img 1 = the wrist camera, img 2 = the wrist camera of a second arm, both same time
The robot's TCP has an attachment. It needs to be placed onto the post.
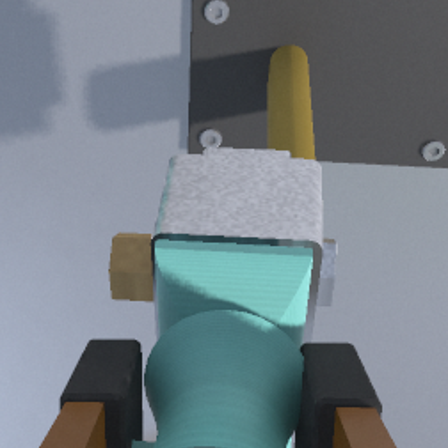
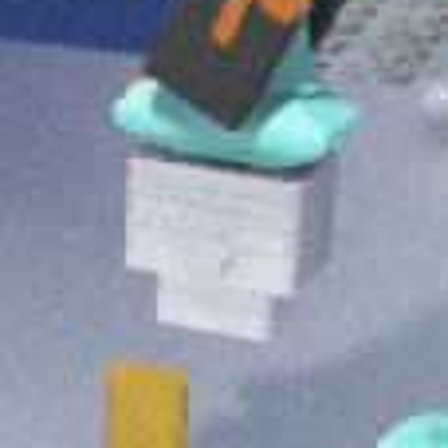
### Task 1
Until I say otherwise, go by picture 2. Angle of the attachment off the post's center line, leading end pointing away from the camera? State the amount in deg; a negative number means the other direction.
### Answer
-2
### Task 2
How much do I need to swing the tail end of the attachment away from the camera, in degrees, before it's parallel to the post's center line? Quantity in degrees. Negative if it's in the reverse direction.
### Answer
-2
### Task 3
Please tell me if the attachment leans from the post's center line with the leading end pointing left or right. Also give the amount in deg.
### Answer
1° left
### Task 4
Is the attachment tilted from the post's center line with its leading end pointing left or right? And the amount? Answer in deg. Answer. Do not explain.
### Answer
1° left
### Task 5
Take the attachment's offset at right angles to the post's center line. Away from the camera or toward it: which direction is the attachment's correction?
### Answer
Toward the camera.
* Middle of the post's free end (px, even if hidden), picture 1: (292, 223)
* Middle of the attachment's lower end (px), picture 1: (245, 202)
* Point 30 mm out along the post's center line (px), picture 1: (297, 340)
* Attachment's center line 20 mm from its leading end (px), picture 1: (237, 281)
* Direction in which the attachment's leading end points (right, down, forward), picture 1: [0.11, -0.71, 0.69]
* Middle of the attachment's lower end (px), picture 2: (224, 320)
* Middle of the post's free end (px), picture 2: (147, 374)
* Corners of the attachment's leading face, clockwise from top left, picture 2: (154, 322), (185, 297), (293, 318), (266, 344)
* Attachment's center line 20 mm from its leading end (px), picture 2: (232, 206)
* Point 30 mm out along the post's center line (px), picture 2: (152, 205)
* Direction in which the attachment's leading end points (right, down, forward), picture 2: [-0.05, 0.93, 0.36]
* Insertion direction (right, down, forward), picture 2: [-0.04, 0.92, 0.39]
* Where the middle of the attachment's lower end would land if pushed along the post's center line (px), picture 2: (222, 366)
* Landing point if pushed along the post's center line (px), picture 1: (246, 172)
